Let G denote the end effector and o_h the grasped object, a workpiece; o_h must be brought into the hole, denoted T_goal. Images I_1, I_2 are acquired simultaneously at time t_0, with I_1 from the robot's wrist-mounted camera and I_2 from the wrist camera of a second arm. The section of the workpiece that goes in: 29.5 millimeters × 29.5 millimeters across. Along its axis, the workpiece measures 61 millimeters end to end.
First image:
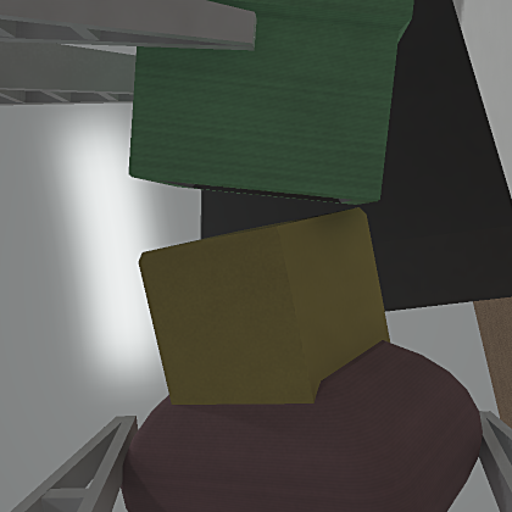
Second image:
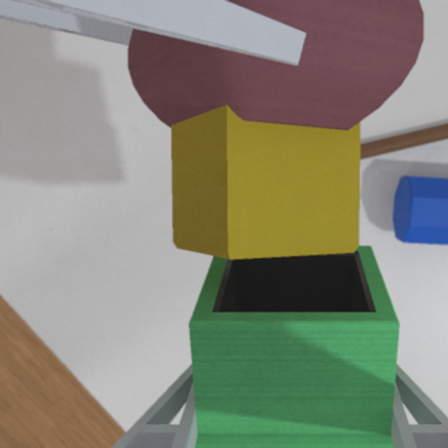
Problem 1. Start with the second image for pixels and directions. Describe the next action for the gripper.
Tilt the workpiece's tail end 17 degrees toward the viewer, pivoting on its tip. Turn it 32 degrees clockwise, as seen from its tail end. Move the workpiece 7 mm to the right. Then slide it straight in.

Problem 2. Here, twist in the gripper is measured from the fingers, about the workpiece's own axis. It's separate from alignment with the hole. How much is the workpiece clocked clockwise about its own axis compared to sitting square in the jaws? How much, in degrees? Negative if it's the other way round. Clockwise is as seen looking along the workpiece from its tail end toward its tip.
-32
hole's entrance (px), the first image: (261,193)
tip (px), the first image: (254,228)
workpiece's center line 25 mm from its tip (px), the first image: (283,364)
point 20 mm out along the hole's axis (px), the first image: (252,299)
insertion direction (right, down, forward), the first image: [0.10, -0.99, -0.12]
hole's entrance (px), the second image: (294,277)
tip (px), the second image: (262,250)
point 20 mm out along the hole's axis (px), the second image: (294,189)
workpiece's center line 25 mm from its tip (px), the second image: (261,132)
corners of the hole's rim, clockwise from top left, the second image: (233,252), (354,252), (370,309), (217,309)
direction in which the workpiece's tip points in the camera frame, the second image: [0.00, 1.00, 0.08]
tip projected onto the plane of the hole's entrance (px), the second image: (262,278)
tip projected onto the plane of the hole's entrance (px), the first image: (258,191)

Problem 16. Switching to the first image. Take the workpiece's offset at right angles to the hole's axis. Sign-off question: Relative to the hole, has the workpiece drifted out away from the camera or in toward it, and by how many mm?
In toward the camera, 7 mm

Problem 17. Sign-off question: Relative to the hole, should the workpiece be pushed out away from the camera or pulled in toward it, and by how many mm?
Out away from the camera, 7 mm
